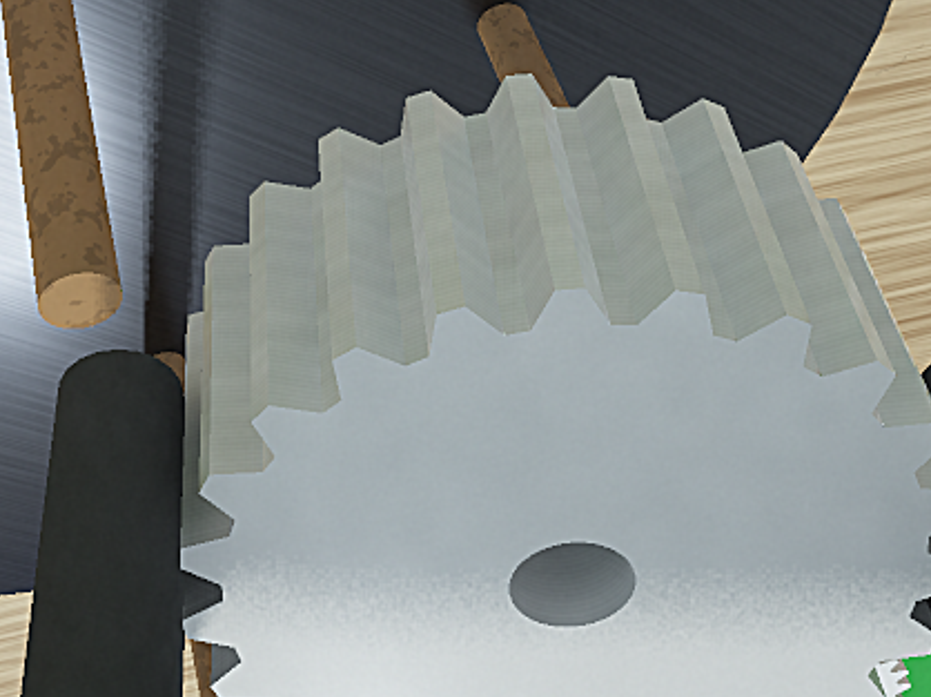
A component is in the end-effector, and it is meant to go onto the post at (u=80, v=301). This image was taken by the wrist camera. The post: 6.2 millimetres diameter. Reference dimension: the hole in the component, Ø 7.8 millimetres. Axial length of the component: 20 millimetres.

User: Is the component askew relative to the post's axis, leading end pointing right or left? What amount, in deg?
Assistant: 9° right
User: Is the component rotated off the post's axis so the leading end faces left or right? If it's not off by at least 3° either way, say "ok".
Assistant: Right
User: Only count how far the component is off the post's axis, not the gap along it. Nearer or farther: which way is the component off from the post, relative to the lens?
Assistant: Farther
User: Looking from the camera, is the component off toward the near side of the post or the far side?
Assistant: Far side
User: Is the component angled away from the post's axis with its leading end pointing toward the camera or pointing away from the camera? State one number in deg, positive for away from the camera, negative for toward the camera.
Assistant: 10
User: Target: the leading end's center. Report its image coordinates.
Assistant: (525, 350)
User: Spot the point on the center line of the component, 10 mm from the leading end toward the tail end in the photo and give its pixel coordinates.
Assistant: (547, 459)
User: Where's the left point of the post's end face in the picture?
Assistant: (39, 312)
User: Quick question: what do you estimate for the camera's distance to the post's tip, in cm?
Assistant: 13.0 cm
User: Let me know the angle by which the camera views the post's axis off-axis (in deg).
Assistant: 51
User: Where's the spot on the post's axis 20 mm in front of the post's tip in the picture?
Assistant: (116, 547)
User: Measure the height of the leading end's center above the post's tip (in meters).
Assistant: 0.0099
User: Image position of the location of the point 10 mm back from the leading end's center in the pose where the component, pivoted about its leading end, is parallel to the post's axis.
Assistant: (572, 470)
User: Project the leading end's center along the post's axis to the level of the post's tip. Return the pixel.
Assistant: (484, 244)
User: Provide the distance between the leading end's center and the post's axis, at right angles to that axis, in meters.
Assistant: 0.0309
